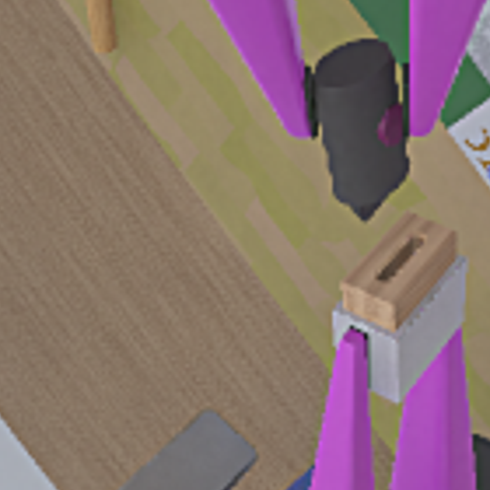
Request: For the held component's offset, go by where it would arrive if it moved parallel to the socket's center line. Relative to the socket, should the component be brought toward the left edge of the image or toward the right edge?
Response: It should be brought toward the right edge.
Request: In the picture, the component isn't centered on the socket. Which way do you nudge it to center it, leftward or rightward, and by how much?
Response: Rightward, 4.0 mm
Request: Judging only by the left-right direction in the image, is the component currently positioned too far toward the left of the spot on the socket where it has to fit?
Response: Yes
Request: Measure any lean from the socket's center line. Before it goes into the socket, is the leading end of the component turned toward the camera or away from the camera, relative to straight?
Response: toward
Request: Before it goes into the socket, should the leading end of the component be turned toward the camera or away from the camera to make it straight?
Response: away
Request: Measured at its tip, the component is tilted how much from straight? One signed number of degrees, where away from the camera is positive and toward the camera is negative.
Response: -3°
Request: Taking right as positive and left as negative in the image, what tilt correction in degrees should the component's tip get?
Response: -6°
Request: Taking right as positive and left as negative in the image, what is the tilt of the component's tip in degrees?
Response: 6°
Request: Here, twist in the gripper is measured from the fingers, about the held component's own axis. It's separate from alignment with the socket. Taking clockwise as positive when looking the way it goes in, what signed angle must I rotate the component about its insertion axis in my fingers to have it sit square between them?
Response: -28°
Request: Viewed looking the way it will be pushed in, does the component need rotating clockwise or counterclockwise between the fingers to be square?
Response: counterclockwise
